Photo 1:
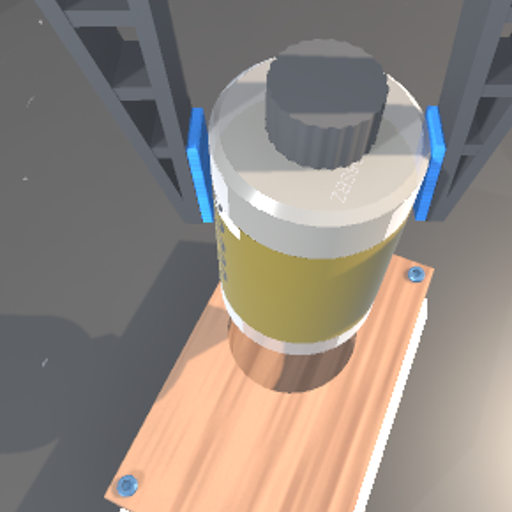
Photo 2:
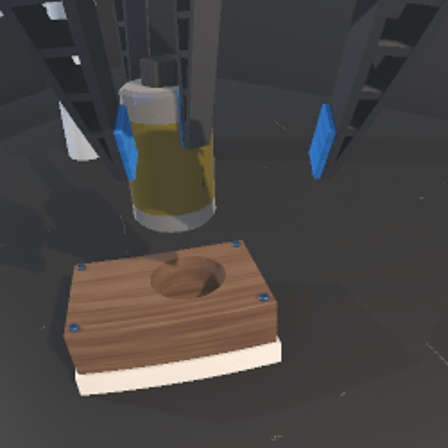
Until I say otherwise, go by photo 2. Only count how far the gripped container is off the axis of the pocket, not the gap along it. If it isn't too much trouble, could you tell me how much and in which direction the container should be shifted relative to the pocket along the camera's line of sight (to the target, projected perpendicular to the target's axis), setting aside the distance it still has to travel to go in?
4.0 mm away from the camera
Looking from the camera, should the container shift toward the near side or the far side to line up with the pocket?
Far side
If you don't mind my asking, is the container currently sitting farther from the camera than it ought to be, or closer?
closer
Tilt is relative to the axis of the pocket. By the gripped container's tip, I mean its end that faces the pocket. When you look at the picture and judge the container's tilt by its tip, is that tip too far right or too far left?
The tip is too far left.
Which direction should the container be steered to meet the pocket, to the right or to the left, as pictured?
It should be steered to the right.
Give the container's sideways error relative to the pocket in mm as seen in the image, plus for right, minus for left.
-2.7 mm
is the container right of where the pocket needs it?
no
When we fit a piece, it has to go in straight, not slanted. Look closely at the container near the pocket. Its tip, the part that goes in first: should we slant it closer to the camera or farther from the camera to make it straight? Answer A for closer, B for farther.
A
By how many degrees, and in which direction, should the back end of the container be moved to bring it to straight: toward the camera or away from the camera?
4°, away from the camera
